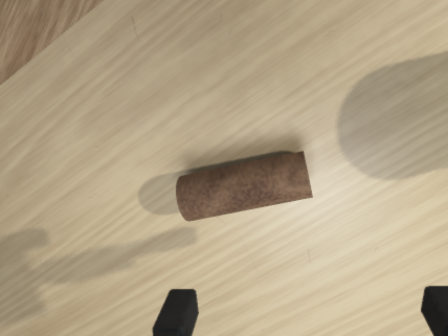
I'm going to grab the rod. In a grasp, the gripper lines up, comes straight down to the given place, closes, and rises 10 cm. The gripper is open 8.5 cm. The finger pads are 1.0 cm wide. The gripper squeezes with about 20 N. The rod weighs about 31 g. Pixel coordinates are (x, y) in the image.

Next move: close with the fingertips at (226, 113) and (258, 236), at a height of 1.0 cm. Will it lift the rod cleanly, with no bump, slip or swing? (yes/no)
yes
